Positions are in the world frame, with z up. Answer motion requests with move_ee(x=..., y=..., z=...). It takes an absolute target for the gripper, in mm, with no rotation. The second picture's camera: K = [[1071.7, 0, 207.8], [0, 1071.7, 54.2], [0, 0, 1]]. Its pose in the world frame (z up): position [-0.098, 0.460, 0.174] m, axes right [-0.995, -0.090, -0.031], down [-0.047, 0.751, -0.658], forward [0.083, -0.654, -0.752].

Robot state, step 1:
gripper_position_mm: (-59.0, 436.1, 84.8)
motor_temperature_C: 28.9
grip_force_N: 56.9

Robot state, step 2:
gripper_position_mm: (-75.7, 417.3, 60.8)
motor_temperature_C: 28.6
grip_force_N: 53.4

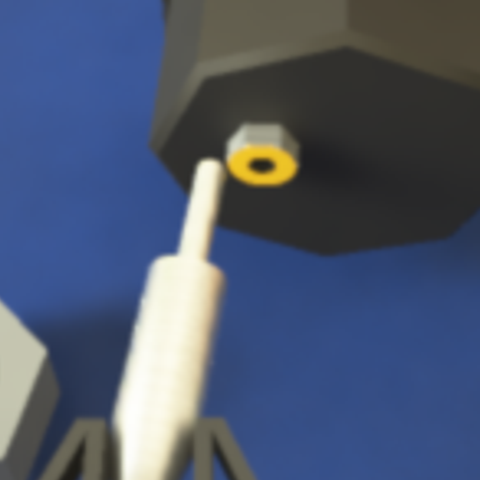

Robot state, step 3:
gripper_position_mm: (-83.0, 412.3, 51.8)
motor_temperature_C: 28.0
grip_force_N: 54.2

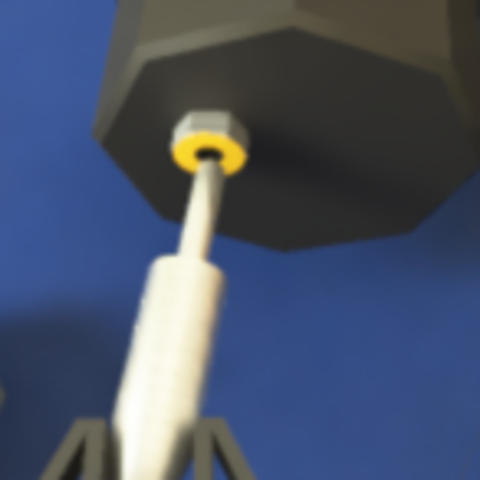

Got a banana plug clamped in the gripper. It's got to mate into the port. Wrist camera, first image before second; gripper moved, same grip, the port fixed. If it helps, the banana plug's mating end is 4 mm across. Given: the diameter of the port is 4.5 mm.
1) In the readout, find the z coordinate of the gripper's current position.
51.8
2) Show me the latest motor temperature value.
28.0 C
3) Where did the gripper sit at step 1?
(-59.0, 436.1, 84.8)
